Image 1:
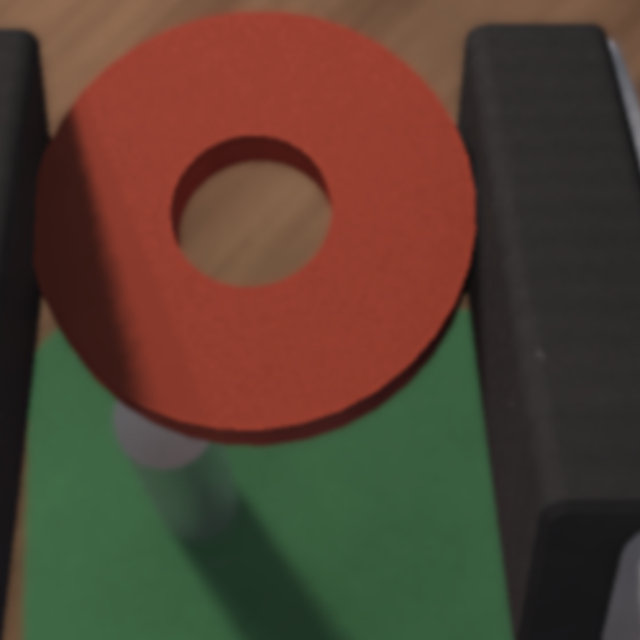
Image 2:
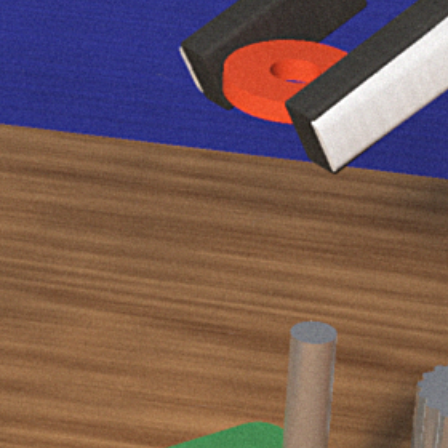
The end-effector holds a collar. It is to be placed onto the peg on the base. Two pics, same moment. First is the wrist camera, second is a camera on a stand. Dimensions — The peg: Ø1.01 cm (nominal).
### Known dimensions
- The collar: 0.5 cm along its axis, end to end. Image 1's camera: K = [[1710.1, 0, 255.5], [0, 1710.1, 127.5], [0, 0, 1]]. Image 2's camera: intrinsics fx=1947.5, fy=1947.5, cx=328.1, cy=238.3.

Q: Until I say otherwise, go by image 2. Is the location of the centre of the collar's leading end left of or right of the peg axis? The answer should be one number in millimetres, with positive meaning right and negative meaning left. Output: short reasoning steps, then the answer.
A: Lower end at x=294, y=91, peg at x=313, y=332
Gap along the axis ≈ 52.6 mm
Pushed straight on, it lands at x=279, y=313
Its miss has a component of 35.9 px left
Scale that way ≈ 4.59 px/mm
Offset = 35.9 / 4.59 = 7.8 mm
=> -7.8

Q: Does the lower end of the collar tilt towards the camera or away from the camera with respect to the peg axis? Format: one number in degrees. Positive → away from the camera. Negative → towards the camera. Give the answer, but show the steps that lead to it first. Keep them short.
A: Lower end at x=294, y=91
10 mm back along its center line: x=296, y=47
If it were straight, that would be at x=297, y=46
The difference has a component of 1.4 px towards the camera
At about 1.73 px/mm, that's 1.4 / 1.73 = 0.8 mm
Its top leans asin(0.8 / 10) = 5° that way, so its lower end points away from the camera
=> 5

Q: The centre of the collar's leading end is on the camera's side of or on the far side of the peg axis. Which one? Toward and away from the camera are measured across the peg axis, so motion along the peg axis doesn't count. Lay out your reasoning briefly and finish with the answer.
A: Image 2: lower end at x=294, y=91, peg at x=313, y=332
Image 1: lower end at x=257, y=234, peg at x=164, y=417
Let g be the gap along the axis, d the offset away from image 2's camera, and s the offset to the right in image 2
s ≈ -7.8 mm
In image 2 it looks 49.5 mm out along the axis: 0.88 g + 0.48 d + 0.01 s = 49.5
In image 1 it looks 9.1 mm out along the axis: 0.21 g - 0.83 d - 0.51 s = 9.1
Solving: g = 52.5 mm, d = 7.1 mm
=> far side
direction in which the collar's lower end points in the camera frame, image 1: [0.09, 0.40, 0.91]
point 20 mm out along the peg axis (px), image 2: x=320, y=250
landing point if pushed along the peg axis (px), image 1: x=272, y=395
